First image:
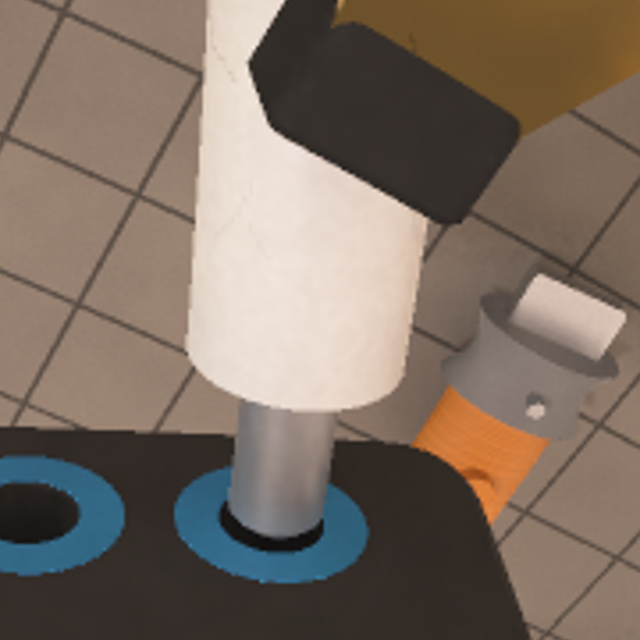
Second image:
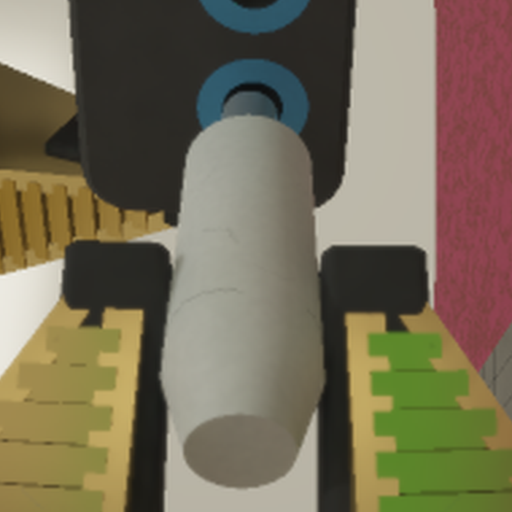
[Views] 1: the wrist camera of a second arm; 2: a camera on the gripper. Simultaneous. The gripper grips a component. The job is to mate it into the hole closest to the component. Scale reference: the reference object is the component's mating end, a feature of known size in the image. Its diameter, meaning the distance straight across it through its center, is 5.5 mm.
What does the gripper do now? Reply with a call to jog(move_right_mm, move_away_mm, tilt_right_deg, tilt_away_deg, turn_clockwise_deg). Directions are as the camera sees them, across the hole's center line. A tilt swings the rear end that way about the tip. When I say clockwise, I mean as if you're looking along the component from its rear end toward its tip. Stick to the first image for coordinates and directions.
jog(-0.1, 0.2, 1, 1, 0)
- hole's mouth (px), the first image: (271, 520)
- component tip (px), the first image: (274, 518)
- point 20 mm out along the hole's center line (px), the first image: (314, 202)
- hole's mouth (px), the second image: (252, 108)
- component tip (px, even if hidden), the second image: (250, 110)
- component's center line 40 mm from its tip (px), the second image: (242, 392)
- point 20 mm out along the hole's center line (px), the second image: (251, 225)
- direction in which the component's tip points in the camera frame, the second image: [0.04, -0.50, 0.87]
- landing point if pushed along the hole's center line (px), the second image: (250, 108)
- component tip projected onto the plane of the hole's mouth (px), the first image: (273, 523)

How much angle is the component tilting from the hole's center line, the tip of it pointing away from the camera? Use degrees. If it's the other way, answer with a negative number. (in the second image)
1

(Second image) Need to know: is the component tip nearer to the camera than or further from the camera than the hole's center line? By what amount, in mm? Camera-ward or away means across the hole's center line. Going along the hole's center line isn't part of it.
further, 0.1 mm
